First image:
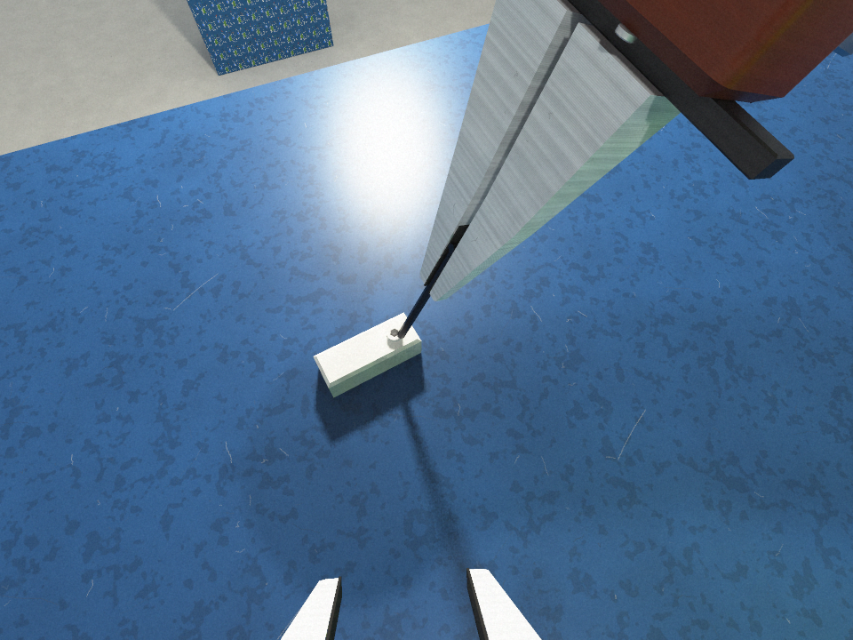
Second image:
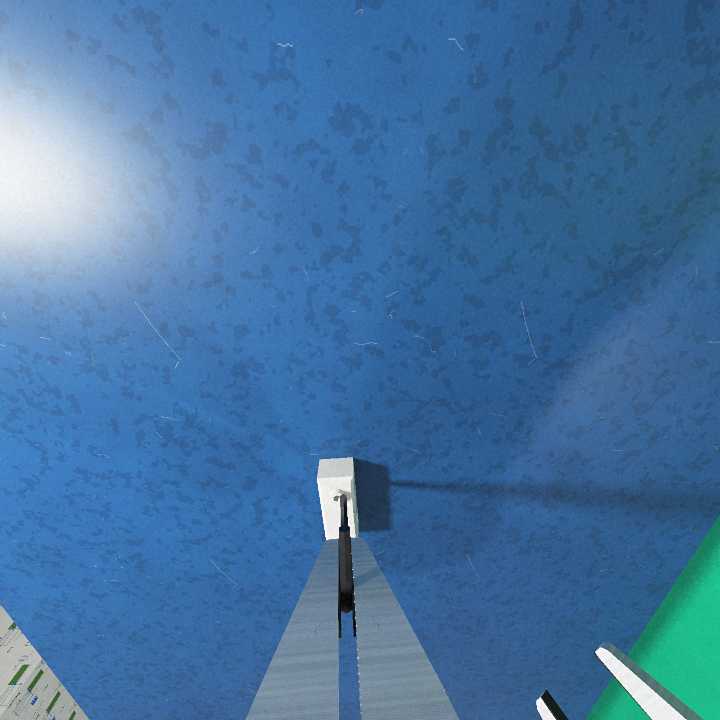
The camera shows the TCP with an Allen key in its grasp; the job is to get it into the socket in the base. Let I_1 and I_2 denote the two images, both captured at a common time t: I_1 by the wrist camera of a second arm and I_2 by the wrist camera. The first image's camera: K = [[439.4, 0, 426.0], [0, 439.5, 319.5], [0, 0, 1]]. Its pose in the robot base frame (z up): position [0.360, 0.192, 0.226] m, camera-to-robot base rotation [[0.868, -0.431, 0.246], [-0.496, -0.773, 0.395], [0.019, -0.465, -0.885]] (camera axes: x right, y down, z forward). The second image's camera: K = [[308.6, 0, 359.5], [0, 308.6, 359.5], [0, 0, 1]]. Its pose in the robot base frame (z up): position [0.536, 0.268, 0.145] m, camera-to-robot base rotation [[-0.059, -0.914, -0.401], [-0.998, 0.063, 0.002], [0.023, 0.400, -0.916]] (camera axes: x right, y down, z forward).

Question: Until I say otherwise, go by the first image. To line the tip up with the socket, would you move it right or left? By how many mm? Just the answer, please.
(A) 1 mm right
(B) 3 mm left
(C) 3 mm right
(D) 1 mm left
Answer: B
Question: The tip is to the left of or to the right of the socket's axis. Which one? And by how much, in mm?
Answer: Right, 3 mm
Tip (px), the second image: (343, 497)
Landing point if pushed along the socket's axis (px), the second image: (343, 496)
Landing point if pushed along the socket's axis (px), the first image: (400, 336)
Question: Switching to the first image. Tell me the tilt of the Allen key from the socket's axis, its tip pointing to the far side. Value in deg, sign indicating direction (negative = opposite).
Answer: -5
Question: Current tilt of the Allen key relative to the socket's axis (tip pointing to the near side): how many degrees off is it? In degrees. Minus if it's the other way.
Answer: 5
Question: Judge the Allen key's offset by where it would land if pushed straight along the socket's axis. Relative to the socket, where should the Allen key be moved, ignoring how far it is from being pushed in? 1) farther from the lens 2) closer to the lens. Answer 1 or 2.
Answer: 1
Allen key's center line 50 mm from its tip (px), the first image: (436, 277)
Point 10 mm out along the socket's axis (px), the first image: (393, 323)
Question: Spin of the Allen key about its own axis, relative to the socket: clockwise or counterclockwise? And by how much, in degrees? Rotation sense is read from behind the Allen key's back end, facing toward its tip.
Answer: Unclear from this view: somewhere between 24 degrees clockwise and 9 degrees counterclockwise. A closer look or another angle would help.
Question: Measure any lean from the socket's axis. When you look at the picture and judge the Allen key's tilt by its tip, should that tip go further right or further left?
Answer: The tip should go further right.
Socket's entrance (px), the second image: (337, 498)
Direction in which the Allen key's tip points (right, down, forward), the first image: [-0.36, 0.54, 0.76]
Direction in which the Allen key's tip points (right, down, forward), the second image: [-0.07, -0.04, 1.00]
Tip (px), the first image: (400, 335)
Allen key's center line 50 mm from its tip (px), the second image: (345, 560)
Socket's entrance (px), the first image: (394, 332)
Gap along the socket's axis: 1 mm
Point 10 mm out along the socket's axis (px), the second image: (336, 514)
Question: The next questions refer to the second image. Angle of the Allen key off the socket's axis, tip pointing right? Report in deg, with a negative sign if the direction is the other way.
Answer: -1
